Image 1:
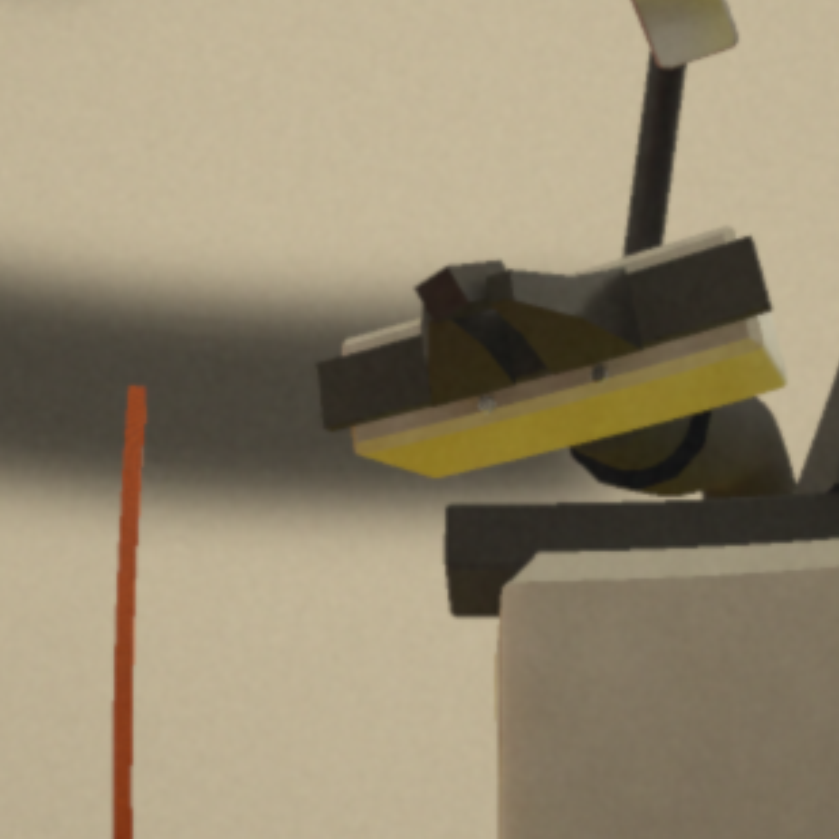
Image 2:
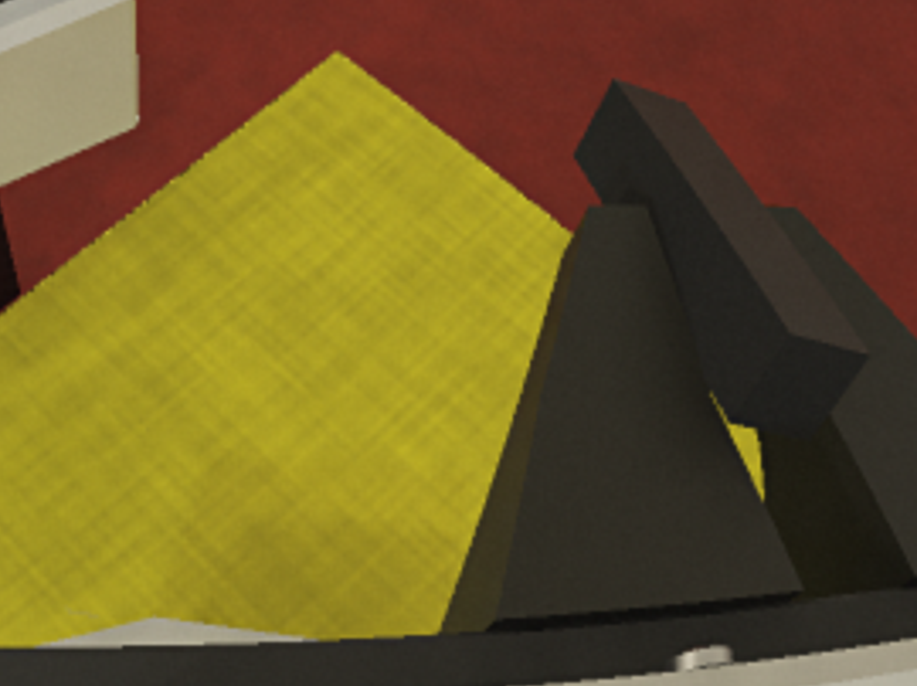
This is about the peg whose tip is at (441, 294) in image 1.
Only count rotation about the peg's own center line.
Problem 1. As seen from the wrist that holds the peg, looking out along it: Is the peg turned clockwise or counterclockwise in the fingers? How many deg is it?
Clockwise, 16 deg

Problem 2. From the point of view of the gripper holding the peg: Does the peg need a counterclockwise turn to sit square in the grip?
Yes

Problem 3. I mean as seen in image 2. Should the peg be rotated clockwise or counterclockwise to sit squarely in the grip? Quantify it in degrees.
Counterclockwise, 16 deg

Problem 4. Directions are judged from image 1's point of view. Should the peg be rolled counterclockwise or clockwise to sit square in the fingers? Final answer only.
Clockwise
